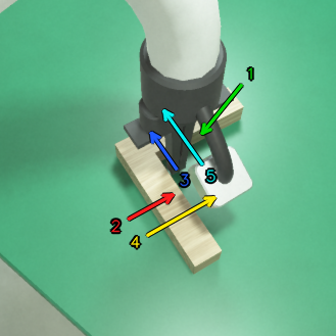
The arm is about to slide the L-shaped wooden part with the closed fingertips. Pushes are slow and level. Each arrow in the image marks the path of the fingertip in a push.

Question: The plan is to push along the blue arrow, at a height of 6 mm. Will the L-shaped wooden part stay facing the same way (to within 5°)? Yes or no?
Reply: Yes
